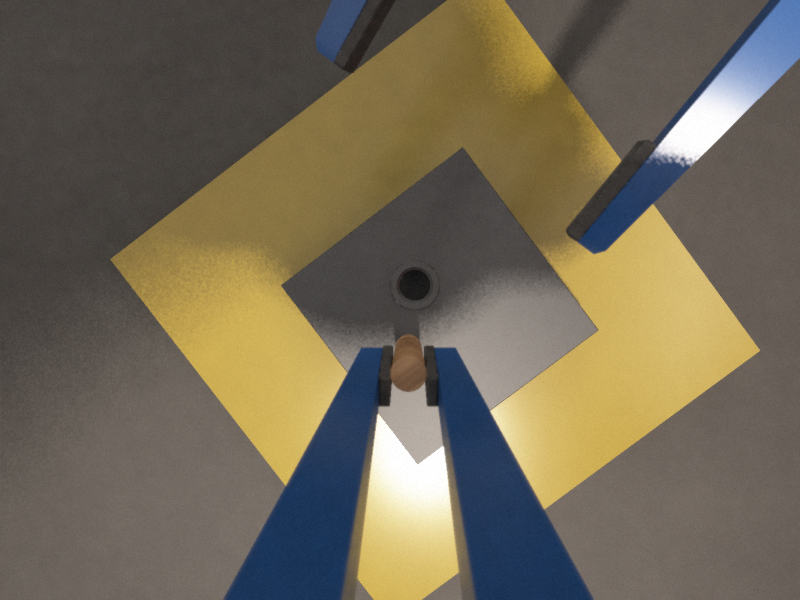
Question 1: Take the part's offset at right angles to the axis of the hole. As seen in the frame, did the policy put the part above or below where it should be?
Below
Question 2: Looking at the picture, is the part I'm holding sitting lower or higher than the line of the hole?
lower
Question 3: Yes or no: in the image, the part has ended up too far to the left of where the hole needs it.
Yes
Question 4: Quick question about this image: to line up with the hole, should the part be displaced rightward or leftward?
It should be displaced rightward.
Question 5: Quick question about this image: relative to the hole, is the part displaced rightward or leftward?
It's displaced leftward.
